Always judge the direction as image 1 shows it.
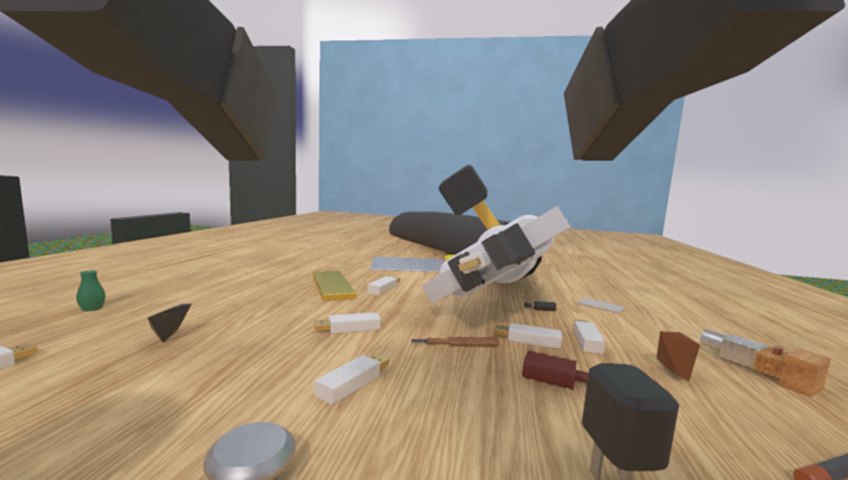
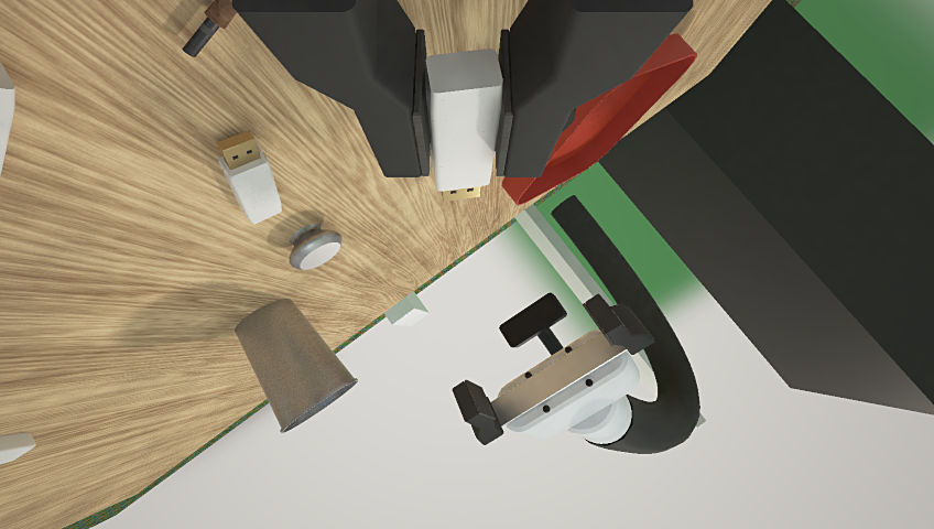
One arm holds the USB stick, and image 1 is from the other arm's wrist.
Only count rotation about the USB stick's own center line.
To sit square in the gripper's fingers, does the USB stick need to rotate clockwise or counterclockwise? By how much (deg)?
Counterclockwise, 9 degrees

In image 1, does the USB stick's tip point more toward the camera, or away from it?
Toward
